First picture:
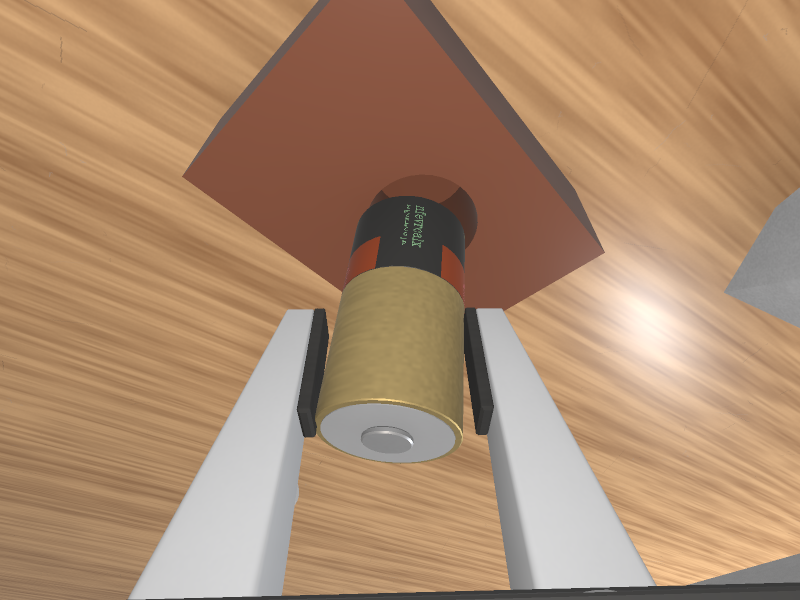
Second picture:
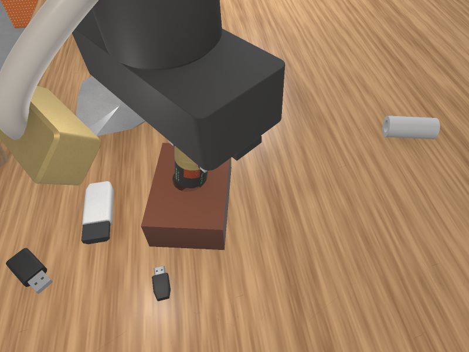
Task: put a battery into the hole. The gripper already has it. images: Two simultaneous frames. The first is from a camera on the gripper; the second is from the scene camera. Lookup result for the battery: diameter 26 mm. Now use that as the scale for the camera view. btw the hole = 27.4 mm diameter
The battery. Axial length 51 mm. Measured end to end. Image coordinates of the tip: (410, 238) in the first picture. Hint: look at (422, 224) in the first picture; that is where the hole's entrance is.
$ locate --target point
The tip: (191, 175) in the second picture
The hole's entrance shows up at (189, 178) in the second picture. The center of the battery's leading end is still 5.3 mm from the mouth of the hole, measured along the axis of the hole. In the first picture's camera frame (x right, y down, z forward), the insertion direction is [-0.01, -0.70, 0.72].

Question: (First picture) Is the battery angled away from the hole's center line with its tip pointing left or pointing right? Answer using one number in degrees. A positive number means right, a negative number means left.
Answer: 5
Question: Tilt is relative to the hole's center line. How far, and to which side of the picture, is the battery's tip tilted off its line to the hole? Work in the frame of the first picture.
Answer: 5° to the right
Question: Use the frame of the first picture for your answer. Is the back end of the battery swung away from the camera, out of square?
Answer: Yes
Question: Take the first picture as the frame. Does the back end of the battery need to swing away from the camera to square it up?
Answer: No
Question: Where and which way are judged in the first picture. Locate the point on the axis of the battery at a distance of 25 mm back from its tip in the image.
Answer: (400, 321)
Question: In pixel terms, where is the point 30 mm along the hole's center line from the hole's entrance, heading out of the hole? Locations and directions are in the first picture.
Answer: (425, 311)
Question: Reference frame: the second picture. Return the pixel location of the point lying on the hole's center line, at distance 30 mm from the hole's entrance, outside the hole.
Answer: (184, 153)
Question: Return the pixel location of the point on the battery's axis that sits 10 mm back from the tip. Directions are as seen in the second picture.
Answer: (191, 167)
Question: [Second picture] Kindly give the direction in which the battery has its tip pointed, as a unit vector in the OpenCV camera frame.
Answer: [-0.13, 0.65, 0.75]
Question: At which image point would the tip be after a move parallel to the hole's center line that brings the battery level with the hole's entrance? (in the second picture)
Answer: (191, 179)
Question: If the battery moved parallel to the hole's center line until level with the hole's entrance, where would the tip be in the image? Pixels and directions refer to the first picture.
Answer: (410, 225)
